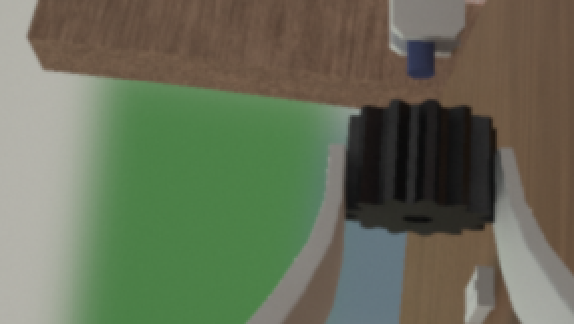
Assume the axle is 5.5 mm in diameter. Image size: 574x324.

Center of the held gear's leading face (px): (422, 126)
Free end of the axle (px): (421, 73)
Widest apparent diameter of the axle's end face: 28 px
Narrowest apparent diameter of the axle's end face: 11 px
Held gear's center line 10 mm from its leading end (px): (419, 176)
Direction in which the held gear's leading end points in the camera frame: [0.07, -0.96, 0.27]
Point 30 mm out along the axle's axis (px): (421, 221)
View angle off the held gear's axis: 70°
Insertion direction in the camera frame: [0.02, -0.97, 0.26]
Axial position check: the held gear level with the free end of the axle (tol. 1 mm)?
No
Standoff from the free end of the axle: 12.0 mm
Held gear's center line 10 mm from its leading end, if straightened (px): (422, 176)
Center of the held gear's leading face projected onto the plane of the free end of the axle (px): (421, 68)
